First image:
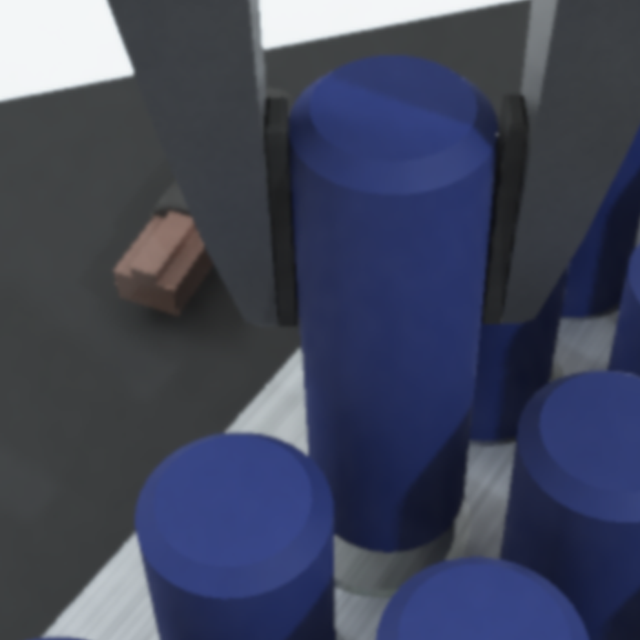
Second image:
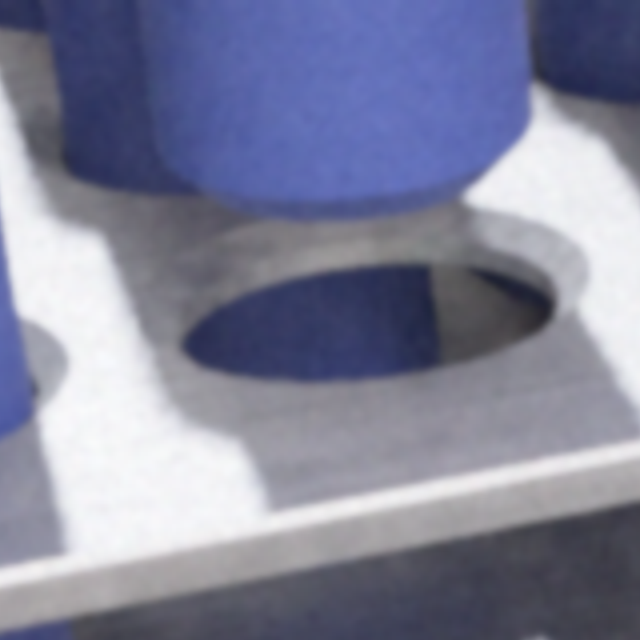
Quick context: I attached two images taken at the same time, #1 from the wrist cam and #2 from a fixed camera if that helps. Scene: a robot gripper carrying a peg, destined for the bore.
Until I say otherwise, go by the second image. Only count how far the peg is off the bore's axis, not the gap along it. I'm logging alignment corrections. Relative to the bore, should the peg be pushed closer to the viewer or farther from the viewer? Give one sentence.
It should be pushed closer to the viewer.
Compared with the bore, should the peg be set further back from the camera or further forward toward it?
Further forward
